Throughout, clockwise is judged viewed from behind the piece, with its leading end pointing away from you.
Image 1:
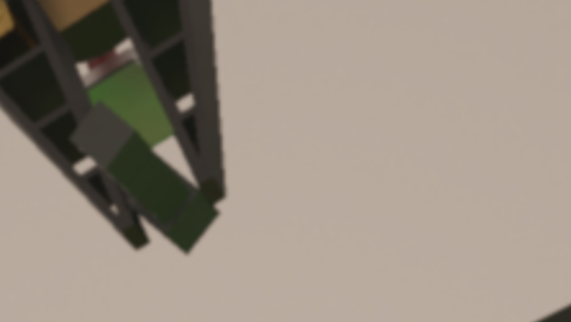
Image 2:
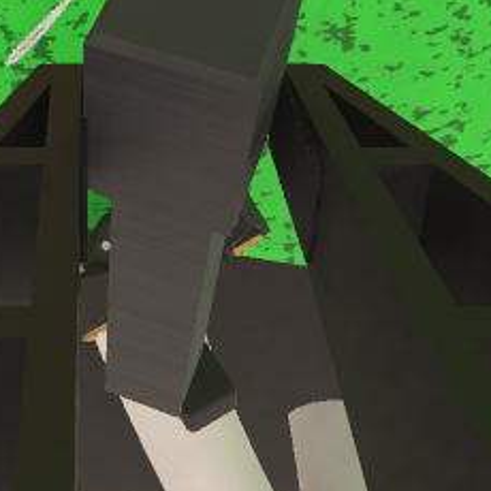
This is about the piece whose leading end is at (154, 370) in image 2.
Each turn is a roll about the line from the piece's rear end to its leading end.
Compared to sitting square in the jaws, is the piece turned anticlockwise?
No
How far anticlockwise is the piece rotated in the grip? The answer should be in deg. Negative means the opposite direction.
-21.8
